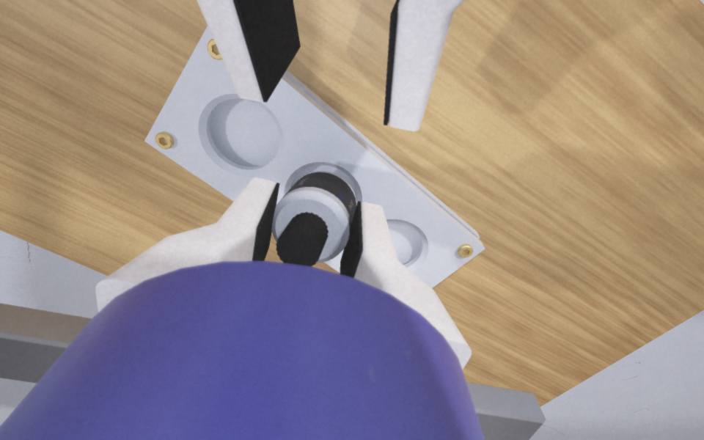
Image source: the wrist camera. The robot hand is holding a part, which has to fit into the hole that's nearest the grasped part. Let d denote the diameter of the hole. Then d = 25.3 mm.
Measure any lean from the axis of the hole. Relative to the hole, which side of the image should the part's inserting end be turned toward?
Left
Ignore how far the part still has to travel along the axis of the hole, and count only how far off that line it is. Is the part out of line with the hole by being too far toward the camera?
Yes
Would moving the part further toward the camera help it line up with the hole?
No
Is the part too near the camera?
Yes
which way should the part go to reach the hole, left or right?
left
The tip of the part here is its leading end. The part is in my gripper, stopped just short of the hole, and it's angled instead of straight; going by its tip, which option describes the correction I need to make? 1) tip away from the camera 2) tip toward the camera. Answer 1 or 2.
2
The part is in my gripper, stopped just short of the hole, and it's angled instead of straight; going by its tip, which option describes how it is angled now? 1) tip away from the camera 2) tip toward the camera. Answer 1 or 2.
1
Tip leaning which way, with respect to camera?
Away from the camera.
